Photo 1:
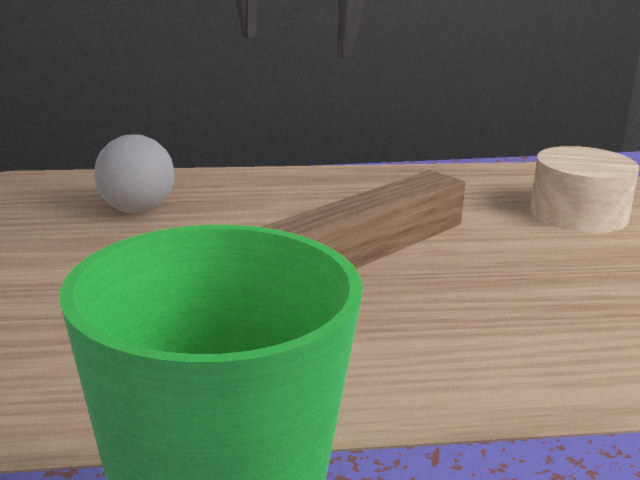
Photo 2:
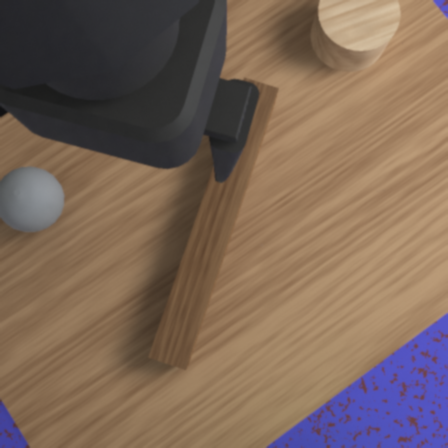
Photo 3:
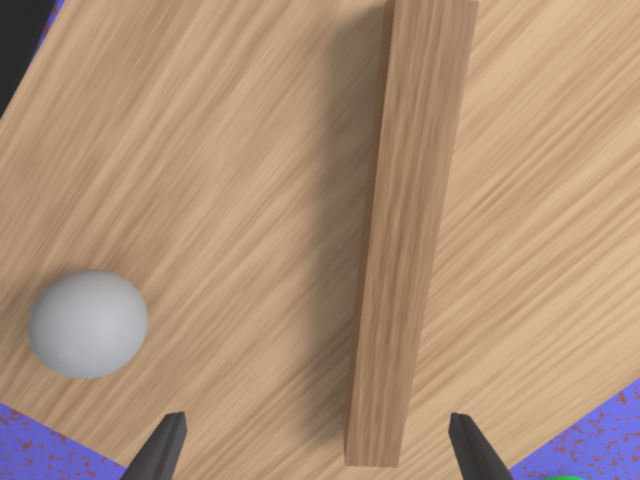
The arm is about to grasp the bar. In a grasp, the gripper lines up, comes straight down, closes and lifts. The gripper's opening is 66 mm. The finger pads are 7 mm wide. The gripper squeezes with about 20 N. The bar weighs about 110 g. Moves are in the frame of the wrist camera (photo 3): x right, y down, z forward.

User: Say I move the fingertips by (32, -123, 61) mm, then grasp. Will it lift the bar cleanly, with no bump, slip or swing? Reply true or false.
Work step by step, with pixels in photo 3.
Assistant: Open fingertips: (316, 37) and (487, 38)
Their height above the table: 10 mm
Way in: clear.
The fingers overlap it by 19 mm from their tips.
Width at the pads: 28 mm
Once gripped, the pads press on it head-on.
Weight: about 110 g
Center of mass: (392, 270), 99 mm horizontally from the middle of where it's gripped
The pads can hold that.
Answer: true
